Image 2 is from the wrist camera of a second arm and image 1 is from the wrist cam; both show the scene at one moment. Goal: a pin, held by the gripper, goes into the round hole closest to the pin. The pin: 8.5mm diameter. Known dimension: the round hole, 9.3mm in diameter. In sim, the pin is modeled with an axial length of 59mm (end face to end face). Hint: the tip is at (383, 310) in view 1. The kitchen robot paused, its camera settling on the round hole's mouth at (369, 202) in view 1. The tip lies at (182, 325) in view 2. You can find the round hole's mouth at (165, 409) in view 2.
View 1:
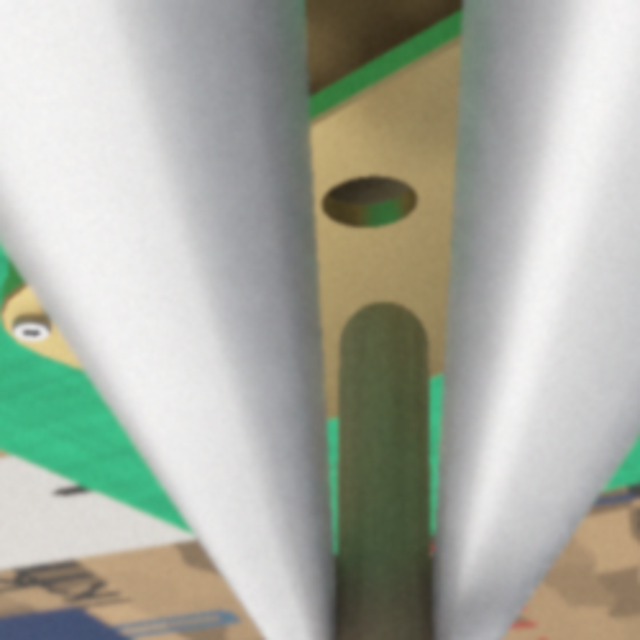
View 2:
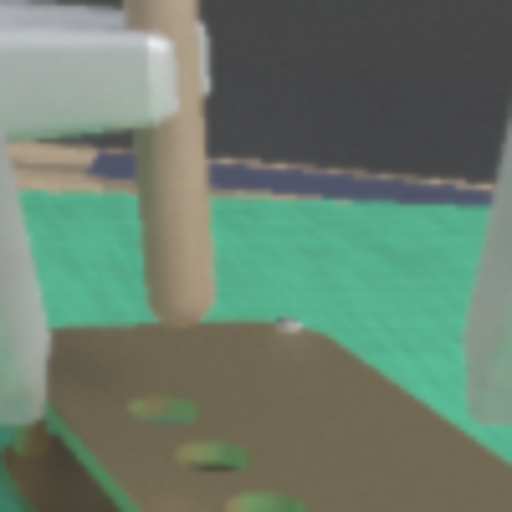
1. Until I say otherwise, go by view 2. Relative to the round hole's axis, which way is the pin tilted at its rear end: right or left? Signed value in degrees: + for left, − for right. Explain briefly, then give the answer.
Tip at (182, 325)
30 mm back along its center line: (165, 84)
If it were straight, that would be at (202, 83)
The difference has a component of 36.8 px left
At about 8.47 px/mm, that's 36.8 / 8.47 = 4.3 mm
Its rear end leans asin(4.3 / 30) = 8° that way, so its tip points right
=> +8
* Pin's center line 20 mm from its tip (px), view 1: (383, 496)
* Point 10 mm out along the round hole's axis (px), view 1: (376, 296)
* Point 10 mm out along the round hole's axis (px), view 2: (171, 333)
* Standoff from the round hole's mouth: 11.0 mm
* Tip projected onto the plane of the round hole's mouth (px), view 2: (175, 409)
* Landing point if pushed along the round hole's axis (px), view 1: (376, 208)
